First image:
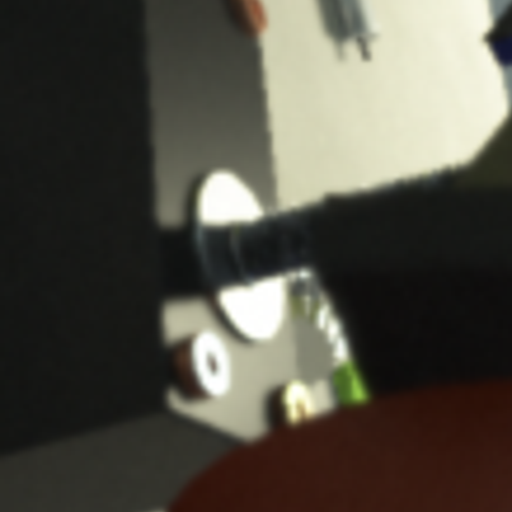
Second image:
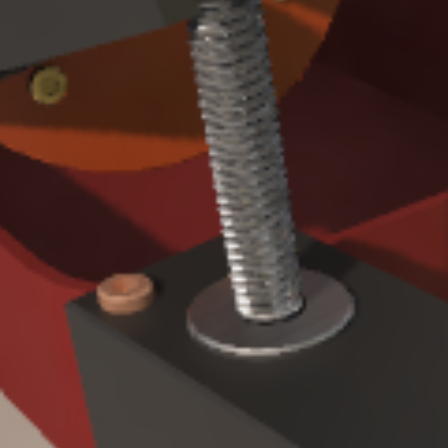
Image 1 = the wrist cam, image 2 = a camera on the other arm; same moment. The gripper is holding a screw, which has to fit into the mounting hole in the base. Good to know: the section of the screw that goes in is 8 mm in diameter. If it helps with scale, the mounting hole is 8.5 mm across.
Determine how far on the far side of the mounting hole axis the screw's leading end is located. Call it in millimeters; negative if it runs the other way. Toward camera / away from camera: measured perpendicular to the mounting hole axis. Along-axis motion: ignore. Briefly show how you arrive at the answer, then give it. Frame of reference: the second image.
The second image: tip at (269, 303), mounting hole at (269, 306)
The first image: tip at (245, 254), mounting hole at (243, 254)
Let g be the gap along the axis, d the offset away from the second image's camera, and s the offset to the right in the second image
s ≈ 0.0 mm
In the second image it looks 0.3 mm out along the axis: 0.87 g + 0.5 d = 0.3
In the first image it looks 0.2 mm out along the axis: 0.93 g - 0.33 d - 0.18 s = 0.2
Solving: g = 0.3 mm, d = 0.1 mm
=> +0.1
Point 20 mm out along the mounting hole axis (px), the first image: (415, 204)
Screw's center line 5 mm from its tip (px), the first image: (288, 242)
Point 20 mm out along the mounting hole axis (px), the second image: (251, 142)
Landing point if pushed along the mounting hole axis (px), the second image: (270, 305)
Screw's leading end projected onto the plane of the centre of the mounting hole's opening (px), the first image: (242, 255)

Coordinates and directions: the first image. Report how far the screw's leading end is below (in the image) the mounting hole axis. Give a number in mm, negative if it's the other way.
0.0
